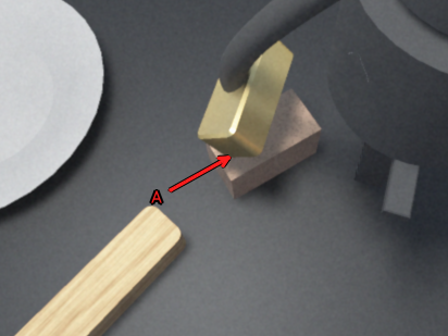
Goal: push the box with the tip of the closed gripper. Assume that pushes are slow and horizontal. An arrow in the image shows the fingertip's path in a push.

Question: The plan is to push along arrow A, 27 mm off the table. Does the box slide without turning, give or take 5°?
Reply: Yes
